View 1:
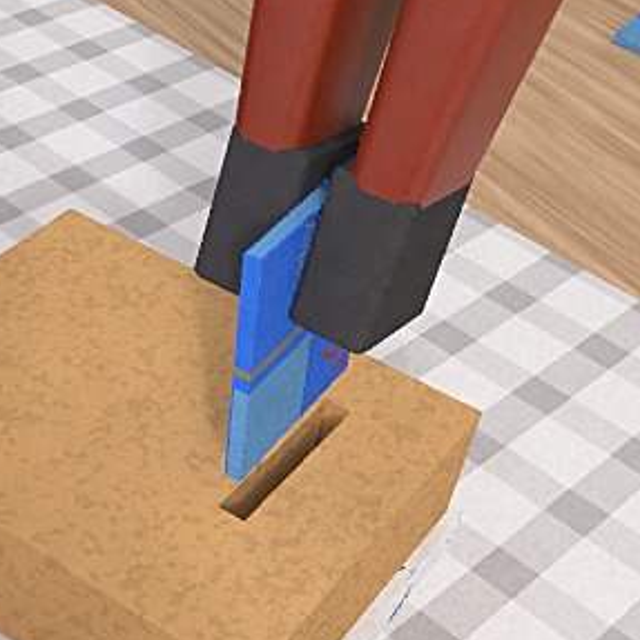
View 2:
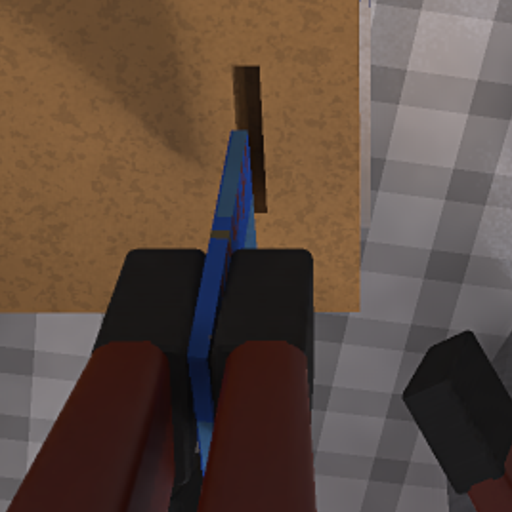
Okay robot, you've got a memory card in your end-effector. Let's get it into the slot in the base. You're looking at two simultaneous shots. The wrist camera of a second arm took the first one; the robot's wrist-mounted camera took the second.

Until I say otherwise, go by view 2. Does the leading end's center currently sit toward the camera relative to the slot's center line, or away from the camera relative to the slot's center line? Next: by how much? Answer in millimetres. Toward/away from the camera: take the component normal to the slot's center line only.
2.3 mm away
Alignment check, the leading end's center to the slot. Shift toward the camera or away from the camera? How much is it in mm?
2.3 mm toward
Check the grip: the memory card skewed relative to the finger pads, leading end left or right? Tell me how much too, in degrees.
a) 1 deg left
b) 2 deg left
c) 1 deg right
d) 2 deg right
d
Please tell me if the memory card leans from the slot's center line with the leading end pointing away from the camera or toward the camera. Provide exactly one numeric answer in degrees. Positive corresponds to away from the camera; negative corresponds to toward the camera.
-5
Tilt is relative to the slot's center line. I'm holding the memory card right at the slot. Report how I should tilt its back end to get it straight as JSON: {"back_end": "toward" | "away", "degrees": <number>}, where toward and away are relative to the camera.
{"back_end": "toward", "degrees": 5}
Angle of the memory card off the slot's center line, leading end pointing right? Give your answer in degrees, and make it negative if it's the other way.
1
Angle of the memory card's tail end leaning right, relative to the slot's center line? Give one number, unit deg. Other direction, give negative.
-1
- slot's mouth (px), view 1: (287, 457)
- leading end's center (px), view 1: (288, 419)
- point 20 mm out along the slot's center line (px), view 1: (317, 331)
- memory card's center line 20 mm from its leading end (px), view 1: (305, 288)
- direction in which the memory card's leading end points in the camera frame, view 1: [0.01, 0.71, 0.70]
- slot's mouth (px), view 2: (250, 142)
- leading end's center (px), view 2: (245, 196)
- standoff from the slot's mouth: 7.9 mm
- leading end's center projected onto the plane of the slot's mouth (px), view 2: (250, 155)
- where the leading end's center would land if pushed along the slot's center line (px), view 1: (277, 467)
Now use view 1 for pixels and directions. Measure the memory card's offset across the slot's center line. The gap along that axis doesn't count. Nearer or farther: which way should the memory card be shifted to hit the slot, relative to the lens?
Farther
